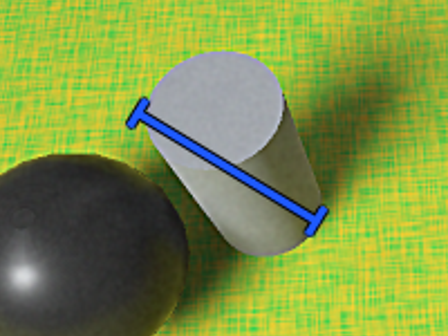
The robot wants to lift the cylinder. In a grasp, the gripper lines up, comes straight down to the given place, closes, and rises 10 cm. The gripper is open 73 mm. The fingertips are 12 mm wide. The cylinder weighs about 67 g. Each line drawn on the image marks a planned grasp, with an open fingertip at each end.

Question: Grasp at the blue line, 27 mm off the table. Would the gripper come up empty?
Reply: No.
